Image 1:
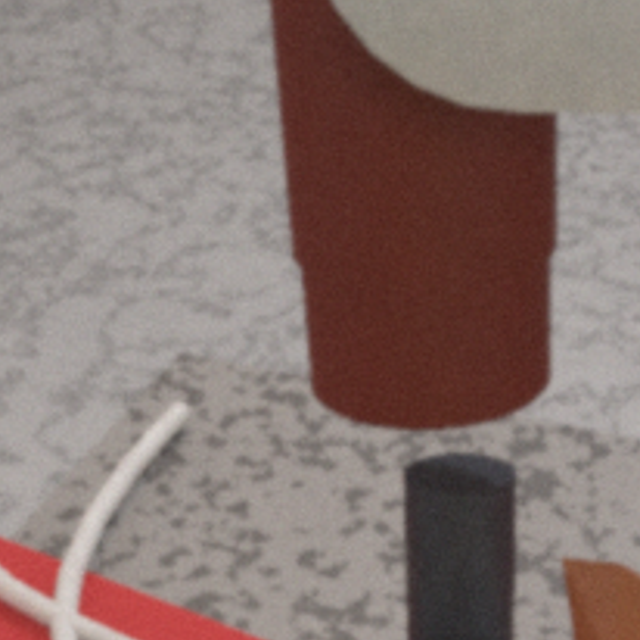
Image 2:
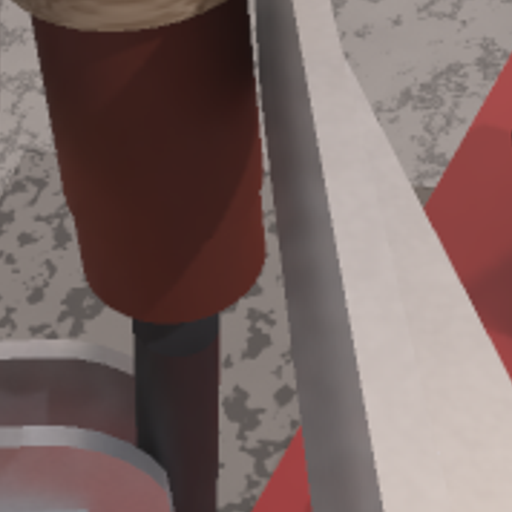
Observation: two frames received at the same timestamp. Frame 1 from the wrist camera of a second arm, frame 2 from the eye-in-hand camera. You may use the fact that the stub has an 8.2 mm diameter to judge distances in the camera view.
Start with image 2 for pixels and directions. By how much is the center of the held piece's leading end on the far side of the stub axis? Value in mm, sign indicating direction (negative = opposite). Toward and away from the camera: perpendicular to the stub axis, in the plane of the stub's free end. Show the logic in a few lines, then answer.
Image 2: leading end at x=173, y=254, stub at x=176, y=321
Image 1: leading end at x=430, y=381, stub at x=459, y=472
Let g be the gap along the axis, d the offset away from image 2's camera, and s the offset to the right in image 2
s ≈ -0.2 mm
In image 2 it looks 5.9 mm out along the axis: 0.65 g + 0.76 d = 5.9
In image 1 it looks 6.3 mm out along the axis: 0.93 g + 0.35 s = 6.3
Solving: g = 6.8 mm, d = 1.9 mm
=> 1.9
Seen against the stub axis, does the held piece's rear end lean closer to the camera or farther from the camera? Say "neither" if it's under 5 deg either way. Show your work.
If it were straight, the held piece would be seen about 43° from end-on
It's seen about 45° from end-on
Its rear end leans 45 - 43 = 2° farther from the camera, so its leading end points closer to the camera
=> neither
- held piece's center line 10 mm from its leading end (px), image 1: x=424, y=241
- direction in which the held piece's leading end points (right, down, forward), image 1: [0.04, 0.83, 0.56]
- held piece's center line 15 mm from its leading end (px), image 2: x=156, y=132
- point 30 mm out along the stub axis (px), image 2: x=174, y=78
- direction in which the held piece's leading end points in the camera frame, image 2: [0.13, 0.83, 0.54]
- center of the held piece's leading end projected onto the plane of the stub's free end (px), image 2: x=174, y=305
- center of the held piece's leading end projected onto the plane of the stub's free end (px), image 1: x=432, y=473
